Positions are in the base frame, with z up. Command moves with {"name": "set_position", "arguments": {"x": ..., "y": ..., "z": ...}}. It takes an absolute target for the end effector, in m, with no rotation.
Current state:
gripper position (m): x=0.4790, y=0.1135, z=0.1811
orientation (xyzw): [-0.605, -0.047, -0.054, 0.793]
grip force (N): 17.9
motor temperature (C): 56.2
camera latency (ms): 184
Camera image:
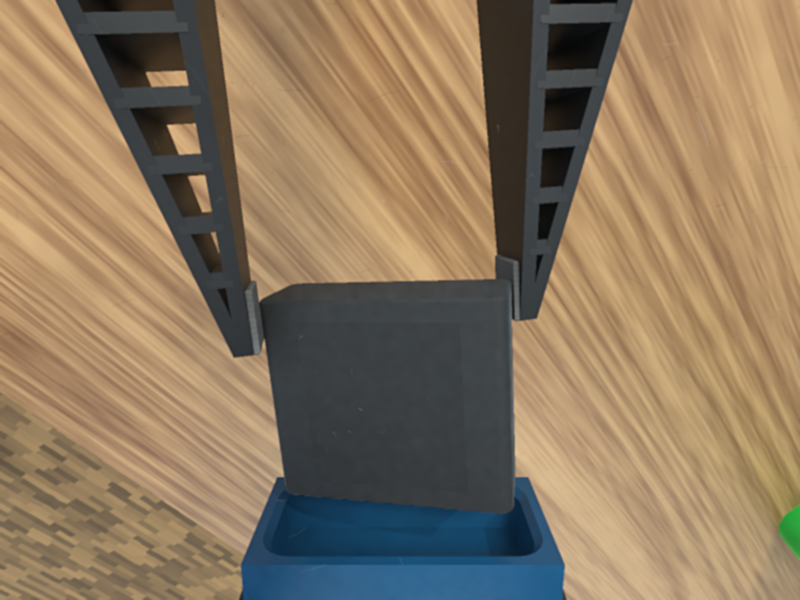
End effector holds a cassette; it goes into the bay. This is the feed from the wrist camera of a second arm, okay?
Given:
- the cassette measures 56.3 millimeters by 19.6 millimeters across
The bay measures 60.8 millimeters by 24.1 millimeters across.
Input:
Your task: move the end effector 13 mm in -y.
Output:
{"name": "set_position", "arguments": {"x": 0.4790, "y": 0.1005, "z": 0.1811}}
